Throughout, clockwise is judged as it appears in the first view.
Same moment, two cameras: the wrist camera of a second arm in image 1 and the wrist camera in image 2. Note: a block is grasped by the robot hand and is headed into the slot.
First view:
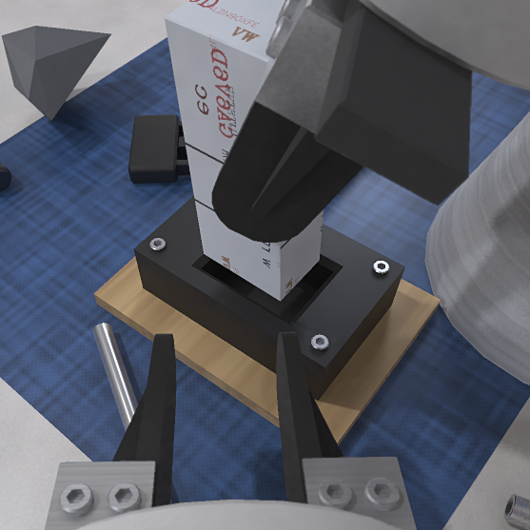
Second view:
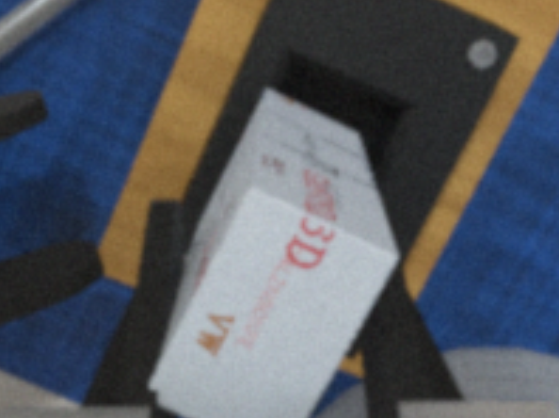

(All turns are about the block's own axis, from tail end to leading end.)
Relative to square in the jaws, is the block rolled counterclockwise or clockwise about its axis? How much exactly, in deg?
27° clockwise

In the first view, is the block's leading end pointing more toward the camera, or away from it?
Away
